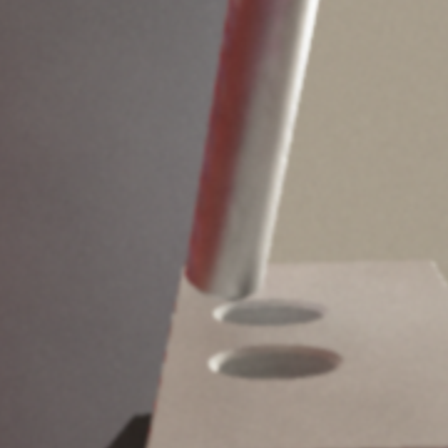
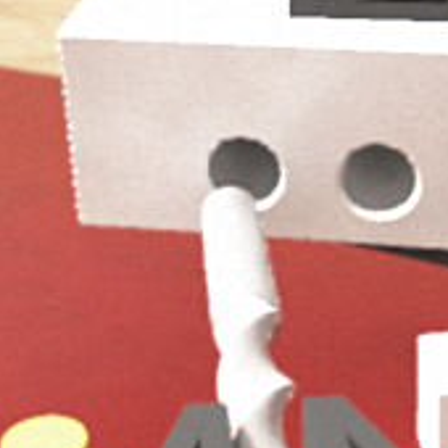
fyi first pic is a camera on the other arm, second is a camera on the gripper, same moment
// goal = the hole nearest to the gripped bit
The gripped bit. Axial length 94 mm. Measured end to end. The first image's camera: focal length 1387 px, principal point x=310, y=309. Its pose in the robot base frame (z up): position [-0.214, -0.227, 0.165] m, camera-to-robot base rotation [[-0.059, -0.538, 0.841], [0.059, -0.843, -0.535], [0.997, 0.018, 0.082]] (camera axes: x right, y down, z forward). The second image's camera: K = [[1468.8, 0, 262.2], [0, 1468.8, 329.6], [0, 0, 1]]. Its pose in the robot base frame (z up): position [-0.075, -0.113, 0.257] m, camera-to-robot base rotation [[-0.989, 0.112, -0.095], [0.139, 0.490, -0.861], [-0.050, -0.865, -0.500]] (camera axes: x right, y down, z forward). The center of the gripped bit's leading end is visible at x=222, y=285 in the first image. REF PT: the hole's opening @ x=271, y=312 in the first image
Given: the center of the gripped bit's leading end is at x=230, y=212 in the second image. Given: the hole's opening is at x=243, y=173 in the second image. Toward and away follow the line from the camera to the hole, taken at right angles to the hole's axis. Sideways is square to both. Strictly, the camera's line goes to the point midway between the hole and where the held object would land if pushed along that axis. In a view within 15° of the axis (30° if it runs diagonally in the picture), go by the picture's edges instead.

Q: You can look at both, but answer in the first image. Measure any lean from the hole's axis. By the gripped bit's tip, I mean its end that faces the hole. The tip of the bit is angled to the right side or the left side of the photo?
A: It is angled to the left side.

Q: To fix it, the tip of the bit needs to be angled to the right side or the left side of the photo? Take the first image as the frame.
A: It needs to be angled to the right side.

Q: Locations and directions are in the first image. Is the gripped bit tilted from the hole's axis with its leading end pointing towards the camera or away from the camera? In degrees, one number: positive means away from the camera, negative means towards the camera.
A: 15.5

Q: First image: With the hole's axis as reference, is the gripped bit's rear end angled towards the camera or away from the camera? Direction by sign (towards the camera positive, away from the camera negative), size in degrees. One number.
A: 15.5

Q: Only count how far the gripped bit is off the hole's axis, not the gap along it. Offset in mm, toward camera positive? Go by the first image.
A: -1.5 mm

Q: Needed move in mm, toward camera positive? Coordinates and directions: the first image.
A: 1.5 mm
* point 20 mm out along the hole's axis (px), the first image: x=267, y=116
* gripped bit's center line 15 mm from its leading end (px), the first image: x=245, y=151
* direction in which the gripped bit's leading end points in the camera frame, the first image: [-0.18, 0.87, 0.46]
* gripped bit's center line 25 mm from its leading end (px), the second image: x=239, y=273
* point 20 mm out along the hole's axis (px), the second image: x=212, y=243
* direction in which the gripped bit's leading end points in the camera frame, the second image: [-0.07, -0.38, 0.92]
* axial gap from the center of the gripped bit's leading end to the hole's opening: 2.6 mm
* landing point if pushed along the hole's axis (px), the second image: x=234, y=204
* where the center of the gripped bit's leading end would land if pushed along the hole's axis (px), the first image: x=222, y=309
